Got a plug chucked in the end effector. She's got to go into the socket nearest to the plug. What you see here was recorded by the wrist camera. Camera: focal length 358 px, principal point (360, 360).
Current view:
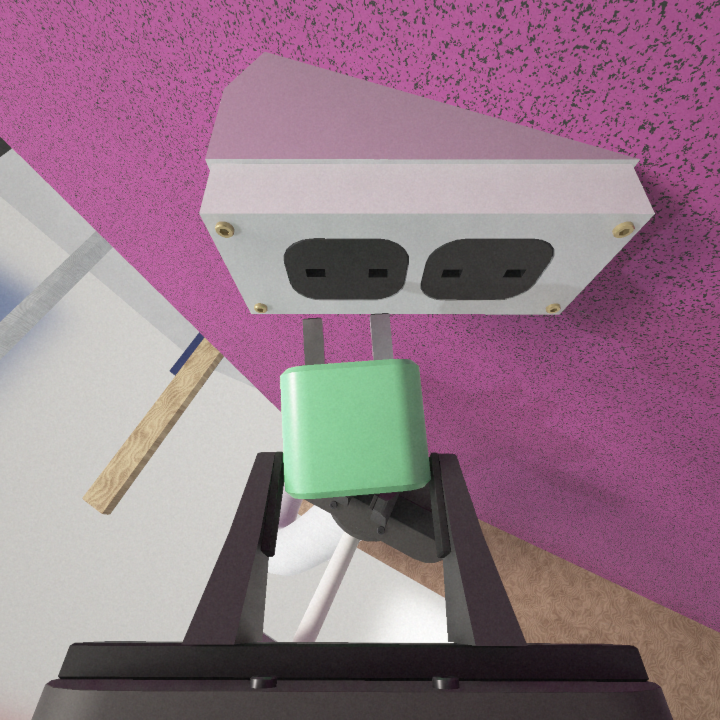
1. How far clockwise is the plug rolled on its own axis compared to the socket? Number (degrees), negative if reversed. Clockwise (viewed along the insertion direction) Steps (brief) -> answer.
Across its tip, its midline runs from (303, 320) to (388, 314)
Matched to the socket, that would run from (303, 320) to (388, 313)
So it's rolled about 1° clockwise
=> +1
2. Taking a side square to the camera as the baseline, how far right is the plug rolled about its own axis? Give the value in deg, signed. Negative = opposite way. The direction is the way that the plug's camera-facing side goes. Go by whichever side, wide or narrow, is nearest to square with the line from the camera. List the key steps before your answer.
Across its tip, its midline runs from (303, 320) to (388, 314)
Square to the camera, that would run from (303, 320) to (388, 314)
So it's rolled about 0°
=> 0
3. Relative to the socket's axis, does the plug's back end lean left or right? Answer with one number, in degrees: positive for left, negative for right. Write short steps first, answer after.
Tip at (346, 317)
50 mm back along its center line: (357, 473)
If it were straight, that would be at (342, 474)
The difference has a component of 15.6 px right
At about 3.45 px/mm, that's 15.6 / 3.45 = 4.5 mm
Its back end leans asin(4.5 / 50) = 5° that way, so its tip points left
=> -5
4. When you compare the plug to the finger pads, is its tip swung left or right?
Left
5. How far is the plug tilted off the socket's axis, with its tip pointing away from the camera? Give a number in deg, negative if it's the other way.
-15
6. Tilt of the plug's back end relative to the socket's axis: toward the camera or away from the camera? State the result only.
Away
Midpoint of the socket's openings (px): (347, 273)
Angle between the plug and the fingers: 28°
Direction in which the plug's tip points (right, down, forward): [-0.08, -0.98, 0.17]
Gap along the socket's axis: 17.9 mm
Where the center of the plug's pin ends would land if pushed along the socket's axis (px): (346, 273)
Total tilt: 16°
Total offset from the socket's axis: 0.0 mm
